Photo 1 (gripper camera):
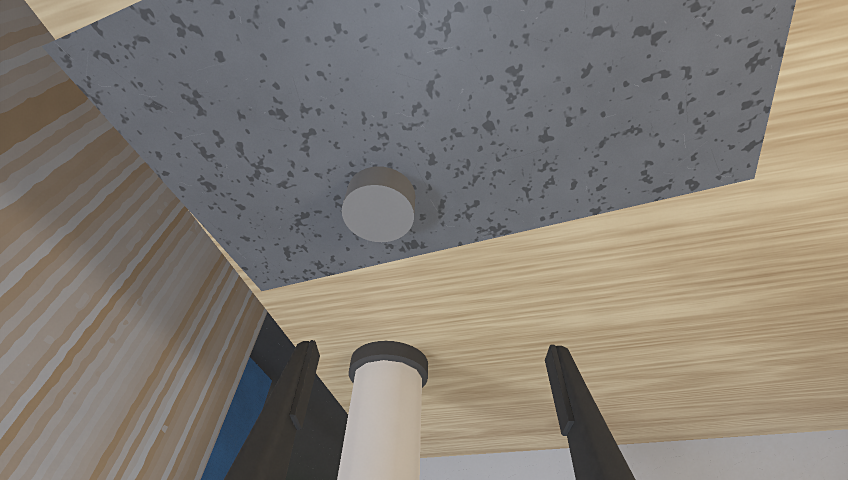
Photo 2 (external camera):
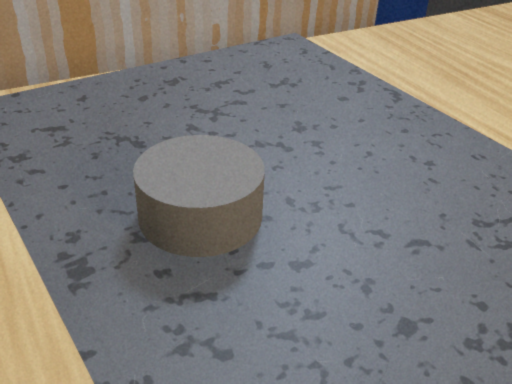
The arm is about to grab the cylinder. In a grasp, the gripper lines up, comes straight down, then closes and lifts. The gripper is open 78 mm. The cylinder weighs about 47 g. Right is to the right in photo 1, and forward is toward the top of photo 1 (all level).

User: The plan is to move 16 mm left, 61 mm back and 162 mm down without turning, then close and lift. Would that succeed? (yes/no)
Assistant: no
